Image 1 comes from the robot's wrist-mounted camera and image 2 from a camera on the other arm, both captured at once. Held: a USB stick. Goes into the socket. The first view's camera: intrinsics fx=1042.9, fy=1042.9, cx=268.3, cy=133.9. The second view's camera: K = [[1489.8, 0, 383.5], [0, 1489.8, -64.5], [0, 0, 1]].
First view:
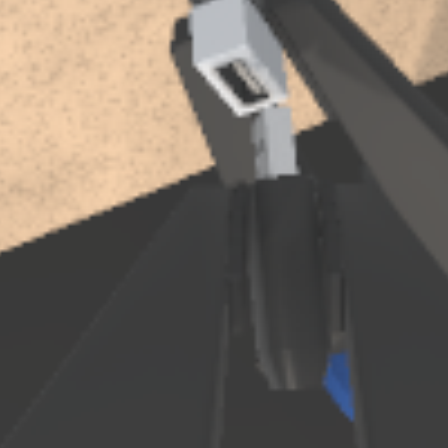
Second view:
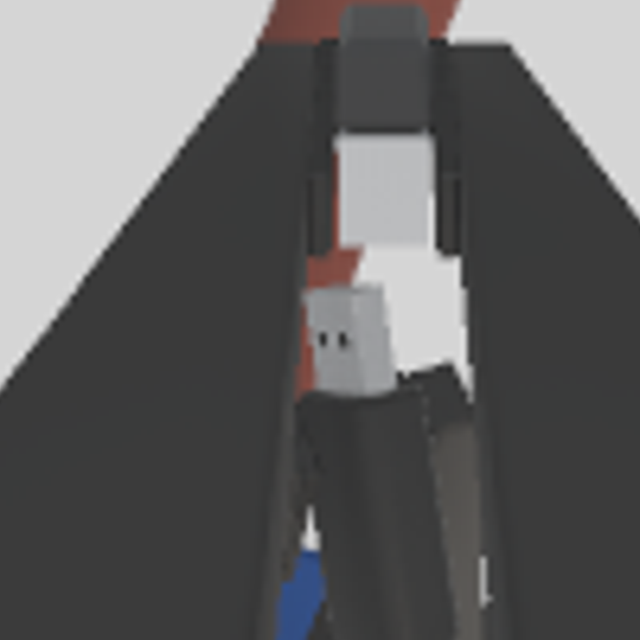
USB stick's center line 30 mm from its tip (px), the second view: (381, 548)
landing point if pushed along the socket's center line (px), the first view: (265, 69)
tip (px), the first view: (270, 114)
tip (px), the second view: (342, 287)
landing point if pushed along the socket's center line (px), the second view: (341, 211)
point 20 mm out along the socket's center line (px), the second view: (384, 373)
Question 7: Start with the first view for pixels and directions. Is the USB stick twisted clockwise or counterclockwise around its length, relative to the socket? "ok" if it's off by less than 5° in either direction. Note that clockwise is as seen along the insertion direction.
clockwise
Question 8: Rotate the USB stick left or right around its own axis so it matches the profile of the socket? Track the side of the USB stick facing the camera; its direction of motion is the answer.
left
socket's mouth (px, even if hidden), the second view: (384, 217)
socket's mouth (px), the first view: (243, 83)
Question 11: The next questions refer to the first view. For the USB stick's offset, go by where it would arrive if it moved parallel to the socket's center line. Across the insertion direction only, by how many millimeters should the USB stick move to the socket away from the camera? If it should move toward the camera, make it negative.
+3.3 mm
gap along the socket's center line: 9.7 mm
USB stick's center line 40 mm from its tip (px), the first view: (294, 358)
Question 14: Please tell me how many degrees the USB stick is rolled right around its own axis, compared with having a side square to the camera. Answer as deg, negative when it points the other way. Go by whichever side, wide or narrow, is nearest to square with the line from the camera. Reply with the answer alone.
+11
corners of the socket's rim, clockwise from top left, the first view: (213, 69), (240, 59), (271, 97), (245, 106)
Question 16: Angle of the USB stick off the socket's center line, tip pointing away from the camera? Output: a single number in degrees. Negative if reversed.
-22
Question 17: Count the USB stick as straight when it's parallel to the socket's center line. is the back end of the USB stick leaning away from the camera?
yes
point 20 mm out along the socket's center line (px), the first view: (253, 179)
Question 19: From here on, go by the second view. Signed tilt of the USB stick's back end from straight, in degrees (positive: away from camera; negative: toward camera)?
-21°
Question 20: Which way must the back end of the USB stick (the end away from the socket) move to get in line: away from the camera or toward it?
Away from the camera
